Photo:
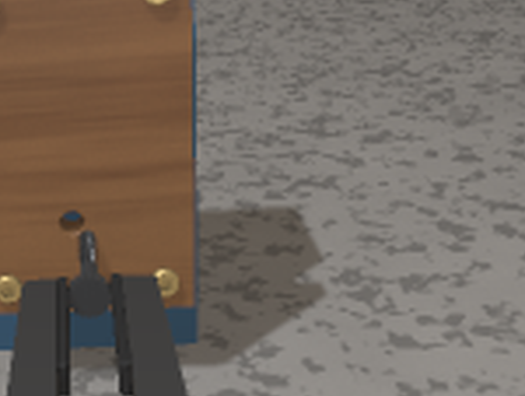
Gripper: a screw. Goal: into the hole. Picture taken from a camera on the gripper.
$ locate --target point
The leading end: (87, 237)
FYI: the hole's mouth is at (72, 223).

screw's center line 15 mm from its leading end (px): (88, 272)
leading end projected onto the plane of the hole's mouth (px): (87, 237)
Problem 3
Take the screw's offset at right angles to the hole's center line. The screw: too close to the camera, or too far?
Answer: Too far
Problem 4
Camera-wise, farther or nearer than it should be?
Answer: Farther
